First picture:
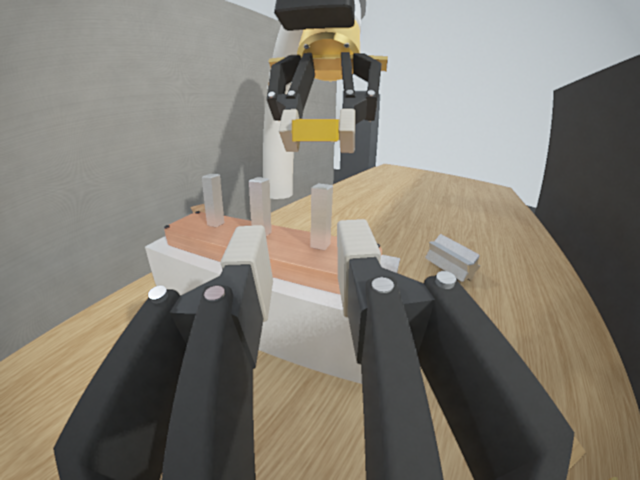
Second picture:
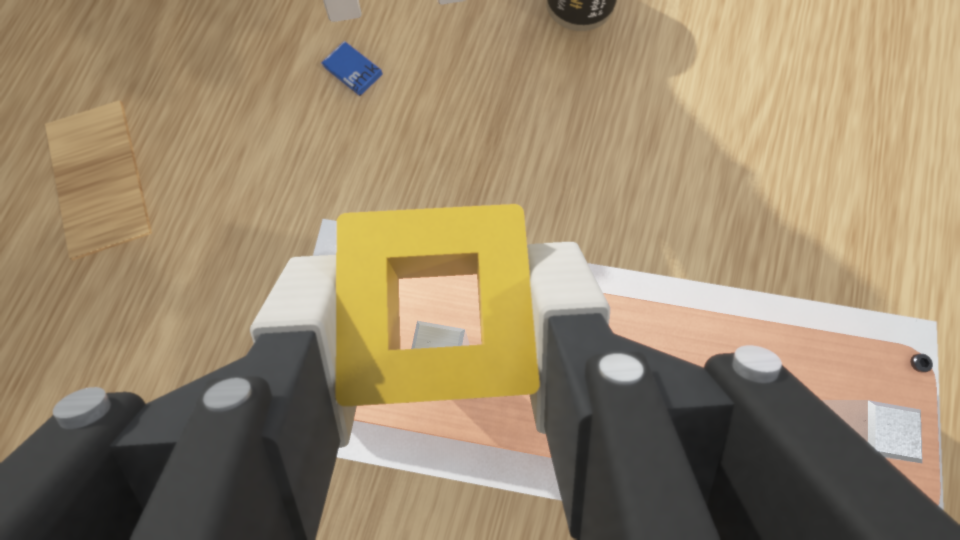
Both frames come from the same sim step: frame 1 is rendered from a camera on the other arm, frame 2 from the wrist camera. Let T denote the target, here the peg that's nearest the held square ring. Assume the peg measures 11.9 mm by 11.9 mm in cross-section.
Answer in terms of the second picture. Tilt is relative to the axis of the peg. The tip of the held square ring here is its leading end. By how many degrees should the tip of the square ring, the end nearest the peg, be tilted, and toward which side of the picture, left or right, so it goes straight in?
2° to the right
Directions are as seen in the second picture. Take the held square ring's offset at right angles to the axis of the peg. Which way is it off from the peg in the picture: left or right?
Right
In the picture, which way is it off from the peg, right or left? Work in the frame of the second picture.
right
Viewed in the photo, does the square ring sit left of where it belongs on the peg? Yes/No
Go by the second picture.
No
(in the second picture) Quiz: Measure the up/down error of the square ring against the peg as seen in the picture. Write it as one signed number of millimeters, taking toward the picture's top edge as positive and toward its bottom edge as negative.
+2.8 mm
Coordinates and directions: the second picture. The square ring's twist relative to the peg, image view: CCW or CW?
CCW
